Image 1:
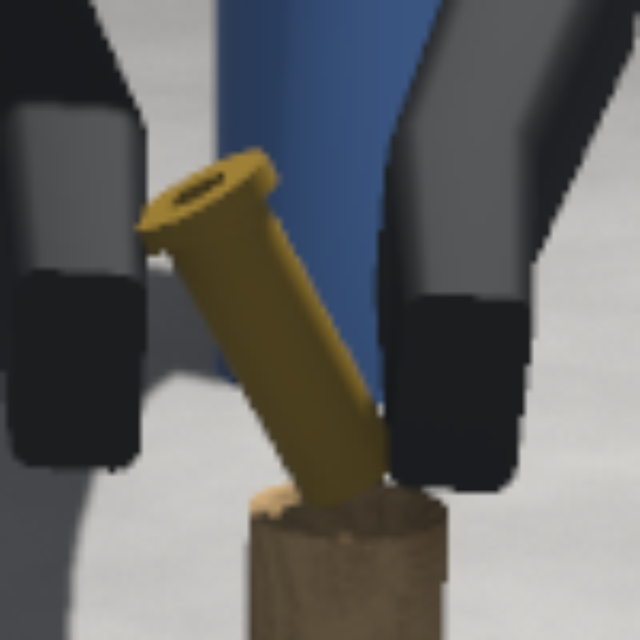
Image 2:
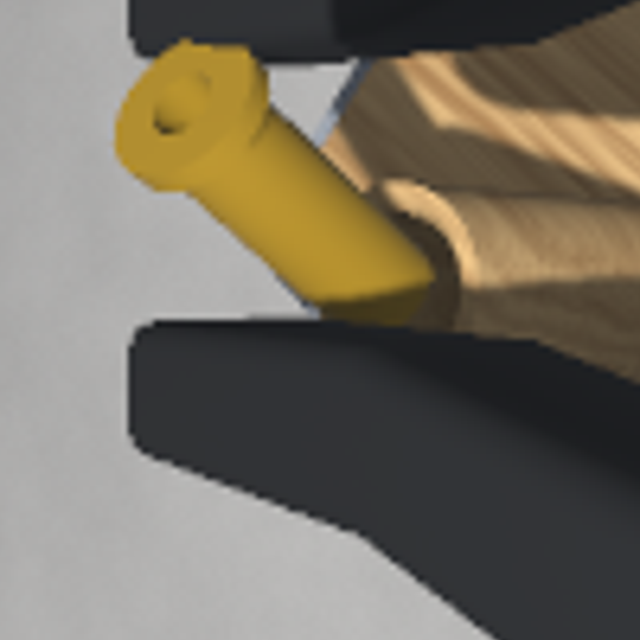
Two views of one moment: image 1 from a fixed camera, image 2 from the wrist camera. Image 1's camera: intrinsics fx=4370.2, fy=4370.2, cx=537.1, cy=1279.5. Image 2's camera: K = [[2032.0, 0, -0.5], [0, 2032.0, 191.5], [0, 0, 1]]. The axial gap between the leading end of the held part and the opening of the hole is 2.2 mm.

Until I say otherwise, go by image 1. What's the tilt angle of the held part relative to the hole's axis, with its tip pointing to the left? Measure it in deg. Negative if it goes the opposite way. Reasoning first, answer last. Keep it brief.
Tip at (353, 478)
20 mm back along its center line: (226, 246)
If it were straight, that would be at (358, 215)
The difference has a component of 131.0 px to the left
At about 13.6 px/mm, that's 131.0 / 13.6 = 9.6 mm
Its rear end leans asin(9.6 / 20) = 29° that way, so its tip points to the right
Answer: -29

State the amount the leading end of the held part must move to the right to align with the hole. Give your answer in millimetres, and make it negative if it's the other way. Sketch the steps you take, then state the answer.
Tip at (353, 478), hole at (348, 508)
Gap along the axis ≈ 2.2 mm
Pushed straight in, it lands at (352, 506)
Its miss has a component of 4.2 px to the right
Scale that way ≈ 13.19 px/mm
Offset = 4.2 / 13.19 = 0.3 mm
Answer: -0.3

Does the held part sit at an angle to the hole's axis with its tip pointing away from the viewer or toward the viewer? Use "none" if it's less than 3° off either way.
none
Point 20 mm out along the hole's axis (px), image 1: (353, 246)
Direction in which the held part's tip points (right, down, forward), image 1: [0.45, 0.78, 0.44]
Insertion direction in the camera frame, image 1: [-0.04, 0.88, 0.47]
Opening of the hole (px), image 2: (393, 284)
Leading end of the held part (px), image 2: (380, 289)
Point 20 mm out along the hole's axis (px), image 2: (204, 278)
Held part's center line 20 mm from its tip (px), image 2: (221, 141)
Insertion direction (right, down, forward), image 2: [0.76, 0.05, 0.65]
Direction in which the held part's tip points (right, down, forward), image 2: [0.64, 0.52, 0.56]
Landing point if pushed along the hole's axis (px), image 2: (399, 289)
